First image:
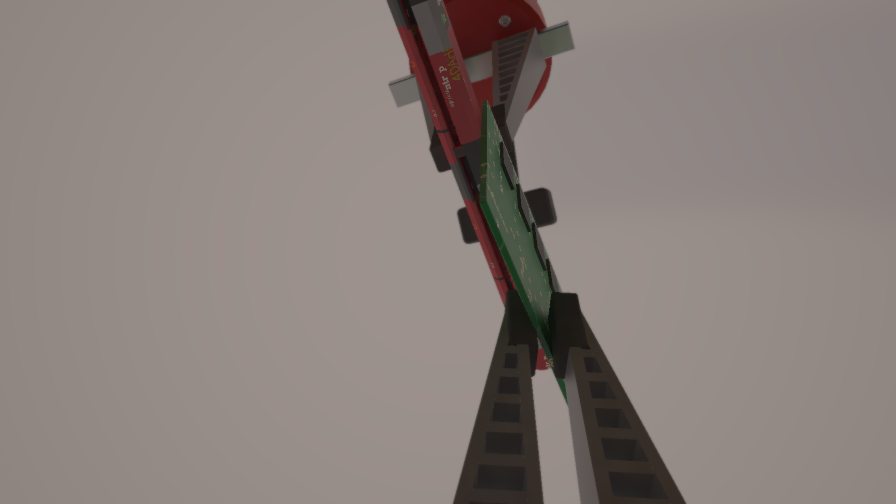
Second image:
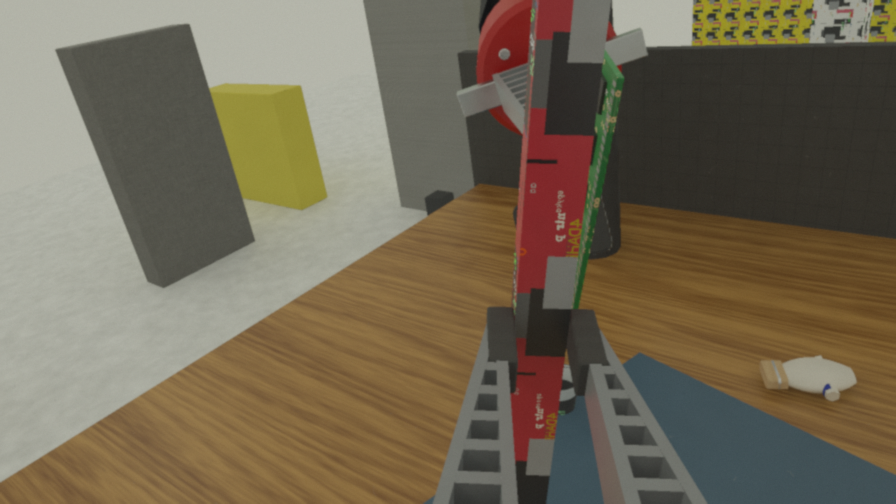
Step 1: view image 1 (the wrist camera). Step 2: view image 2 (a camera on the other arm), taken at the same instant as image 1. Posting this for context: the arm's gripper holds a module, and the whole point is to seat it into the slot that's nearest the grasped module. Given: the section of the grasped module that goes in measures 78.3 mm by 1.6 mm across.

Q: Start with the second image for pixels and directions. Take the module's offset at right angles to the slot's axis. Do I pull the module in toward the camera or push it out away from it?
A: Pull it in toward the camera, 22 mm.

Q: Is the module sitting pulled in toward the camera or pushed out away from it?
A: Pushed out away from the camera, 22 mm.

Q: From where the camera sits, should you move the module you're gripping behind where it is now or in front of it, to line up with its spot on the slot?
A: In front

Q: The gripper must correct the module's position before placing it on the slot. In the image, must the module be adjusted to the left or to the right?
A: To the left
